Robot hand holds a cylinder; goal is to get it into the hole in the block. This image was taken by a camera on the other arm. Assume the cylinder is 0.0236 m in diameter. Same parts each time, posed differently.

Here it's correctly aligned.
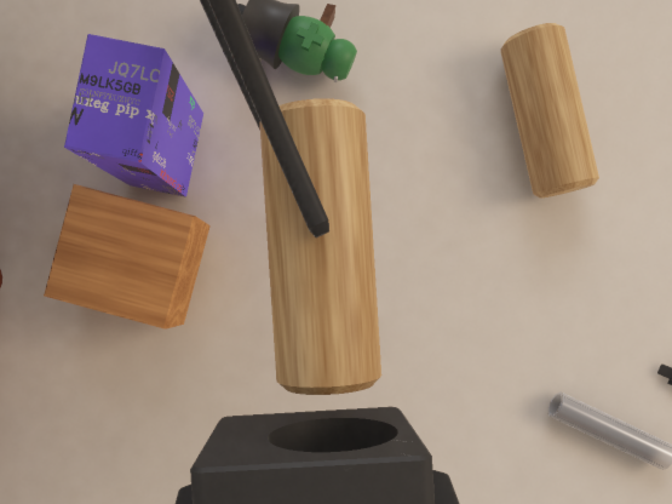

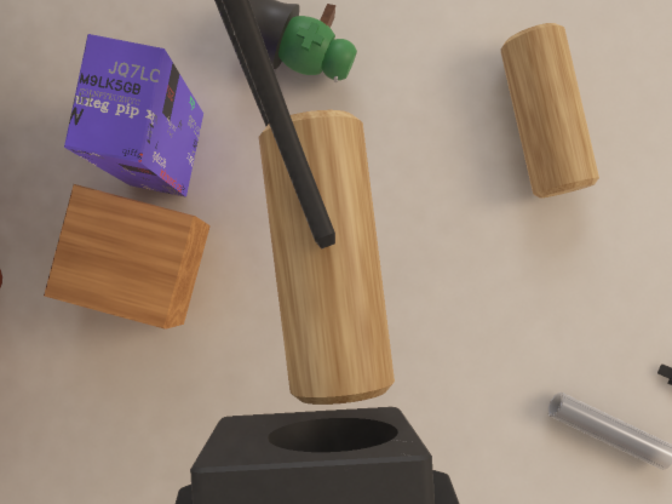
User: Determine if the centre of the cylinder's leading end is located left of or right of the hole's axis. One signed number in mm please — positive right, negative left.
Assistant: 3
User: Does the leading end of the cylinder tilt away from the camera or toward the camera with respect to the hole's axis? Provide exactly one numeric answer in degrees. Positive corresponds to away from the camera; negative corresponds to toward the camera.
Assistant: -0.7
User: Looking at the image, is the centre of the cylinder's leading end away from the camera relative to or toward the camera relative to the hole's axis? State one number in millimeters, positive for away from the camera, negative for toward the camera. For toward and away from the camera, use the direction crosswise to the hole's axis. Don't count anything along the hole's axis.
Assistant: 0
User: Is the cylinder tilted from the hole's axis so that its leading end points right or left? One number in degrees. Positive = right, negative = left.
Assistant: 3.4
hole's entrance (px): (332, 433)
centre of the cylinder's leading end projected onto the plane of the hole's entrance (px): (345, 432)
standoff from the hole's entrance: 8 mm

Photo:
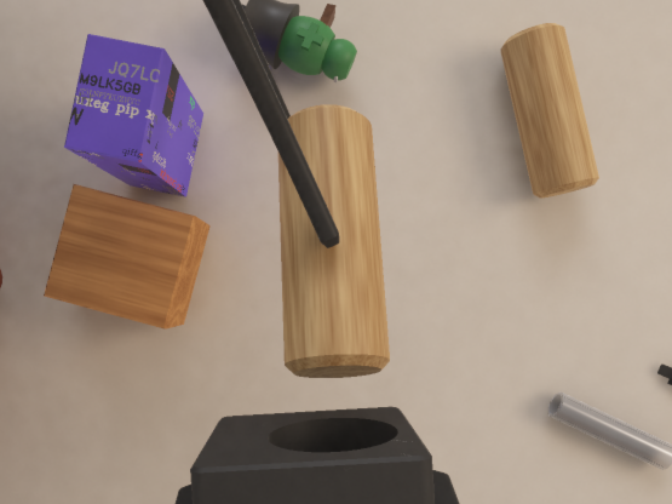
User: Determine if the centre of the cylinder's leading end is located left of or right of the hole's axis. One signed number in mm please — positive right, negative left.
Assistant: 2
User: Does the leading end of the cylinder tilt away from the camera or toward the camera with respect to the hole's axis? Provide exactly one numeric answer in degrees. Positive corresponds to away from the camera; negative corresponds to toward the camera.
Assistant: -17.2
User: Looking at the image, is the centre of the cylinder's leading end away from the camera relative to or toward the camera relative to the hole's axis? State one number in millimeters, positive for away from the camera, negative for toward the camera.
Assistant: -1
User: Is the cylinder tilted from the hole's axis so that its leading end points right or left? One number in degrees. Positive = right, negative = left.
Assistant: -0.7
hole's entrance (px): (332, 433)
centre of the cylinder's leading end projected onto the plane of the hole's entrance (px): (341, 434)
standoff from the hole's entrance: 14 mm

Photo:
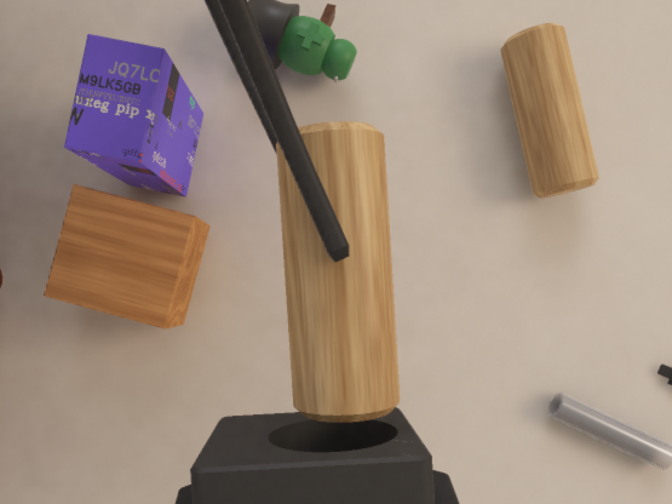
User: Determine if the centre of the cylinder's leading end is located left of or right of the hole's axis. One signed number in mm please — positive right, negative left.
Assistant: 4
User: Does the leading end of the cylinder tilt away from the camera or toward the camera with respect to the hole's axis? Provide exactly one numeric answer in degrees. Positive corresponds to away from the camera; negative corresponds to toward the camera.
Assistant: 0.9
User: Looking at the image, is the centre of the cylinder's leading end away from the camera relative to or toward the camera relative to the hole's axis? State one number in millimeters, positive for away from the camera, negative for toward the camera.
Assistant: -1
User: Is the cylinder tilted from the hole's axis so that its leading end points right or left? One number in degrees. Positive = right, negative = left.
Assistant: 0.0
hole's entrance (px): (332, 433)
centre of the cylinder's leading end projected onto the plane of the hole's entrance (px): (348, 434)
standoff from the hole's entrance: 5 mm

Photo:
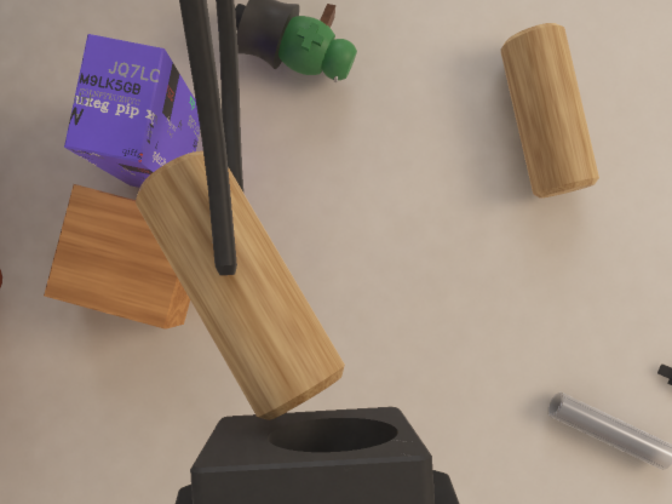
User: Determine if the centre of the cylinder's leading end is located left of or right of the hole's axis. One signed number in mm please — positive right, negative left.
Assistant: -6
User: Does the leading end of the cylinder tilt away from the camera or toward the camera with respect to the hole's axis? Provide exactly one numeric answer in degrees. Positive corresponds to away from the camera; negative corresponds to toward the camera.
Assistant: -6.5
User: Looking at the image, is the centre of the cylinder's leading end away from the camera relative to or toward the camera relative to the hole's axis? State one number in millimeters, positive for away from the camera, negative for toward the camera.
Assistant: 4
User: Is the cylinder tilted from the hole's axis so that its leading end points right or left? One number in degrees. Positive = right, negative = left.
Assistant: 26.9
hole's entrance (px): (332, 433)
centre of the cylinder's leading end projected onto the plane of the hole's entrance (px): (307, 430)
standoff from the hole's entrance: 8 mm

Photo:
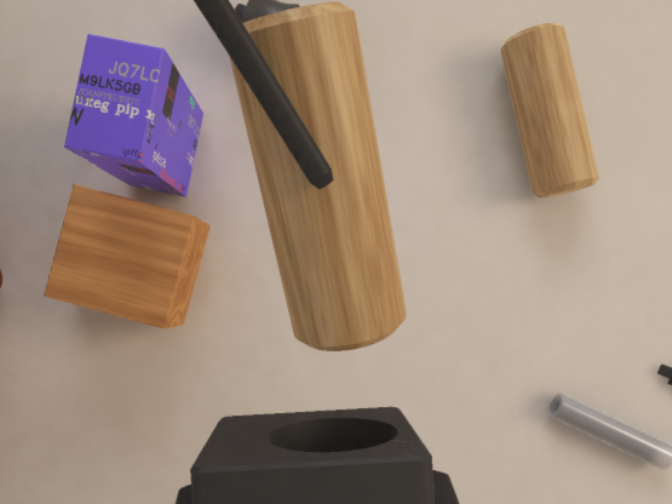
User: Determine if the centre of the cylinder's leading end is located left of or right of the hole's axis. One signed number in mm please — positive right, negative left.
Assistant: 5
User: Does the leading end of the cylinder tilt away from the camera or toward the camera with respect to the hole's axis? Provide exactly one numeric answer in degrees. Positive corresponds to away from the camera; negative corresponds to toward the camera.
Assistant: 17.0
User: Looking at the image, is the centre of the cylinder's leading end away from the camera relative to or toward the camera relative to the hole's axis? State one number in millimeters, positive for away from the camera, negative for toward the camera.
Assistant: -10
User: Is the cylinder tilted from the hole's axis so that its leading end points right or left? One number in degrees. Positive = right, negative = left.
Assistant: 7.5
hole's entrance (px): (332, 433)
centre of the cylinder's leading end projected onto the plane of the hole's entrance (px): (358, 444)
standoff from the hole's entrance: 24 mm

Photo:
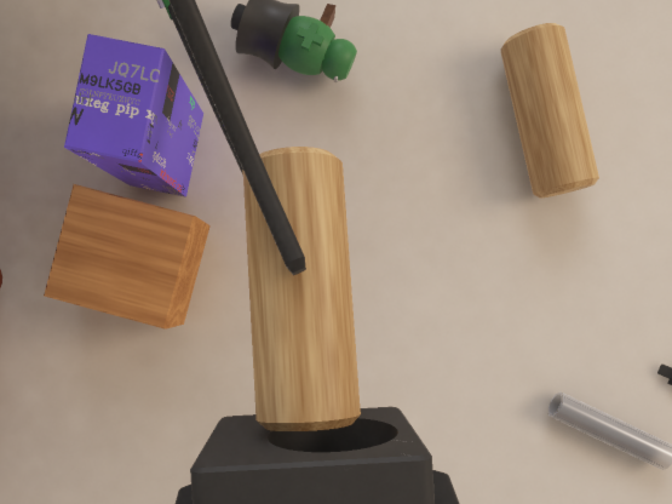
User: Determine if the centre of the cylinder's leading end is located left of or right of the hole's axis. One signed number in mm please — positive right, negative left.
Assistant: -5
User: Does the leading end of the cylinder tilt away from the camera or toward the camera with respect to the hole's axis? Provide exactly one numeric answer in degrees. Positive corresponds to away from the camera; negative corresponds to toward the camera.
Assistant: -7.4
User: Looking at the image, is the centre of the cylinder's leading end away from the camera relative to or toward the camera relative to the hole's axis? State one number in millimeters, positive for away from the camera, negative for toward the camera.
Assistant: 0
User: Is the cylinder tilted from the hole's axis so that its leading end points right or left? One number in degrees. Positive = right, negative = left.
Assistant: 0.0
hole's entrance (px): (332, 433)
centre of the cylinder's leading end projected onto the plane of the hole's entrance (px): (309, 434)
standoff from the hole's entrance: 2 mm

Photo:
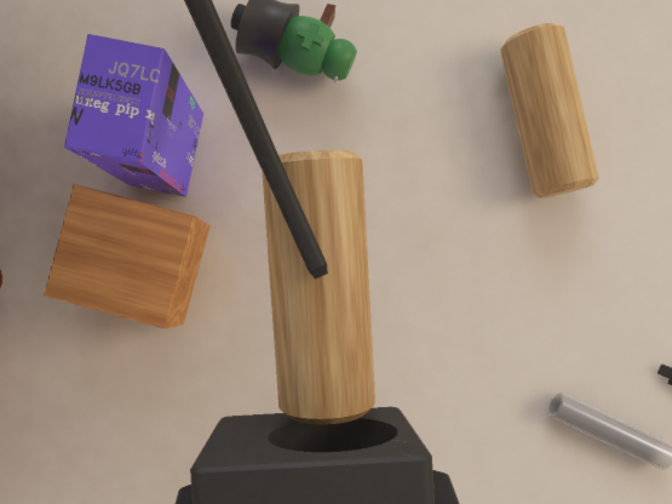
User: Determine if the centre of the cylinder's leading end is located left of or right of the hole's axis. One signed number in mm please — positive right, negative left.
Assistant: -1
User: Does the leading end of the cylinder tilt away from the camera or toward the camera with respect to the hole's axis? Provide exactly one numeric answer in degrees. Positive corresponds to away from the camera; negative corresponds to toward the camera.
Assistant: 5.4
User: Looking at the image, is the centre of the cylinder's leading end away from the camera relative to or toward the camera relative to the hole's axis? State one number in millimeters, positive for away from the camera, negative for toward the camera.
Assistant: 12
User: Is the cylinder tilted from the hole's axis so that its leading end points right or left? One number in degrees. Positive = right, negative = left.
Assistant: -0.1
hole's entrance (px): (332, 433)
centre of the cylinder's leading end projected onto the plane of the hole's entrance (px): (327, 420)
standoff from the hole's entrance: 2 mm
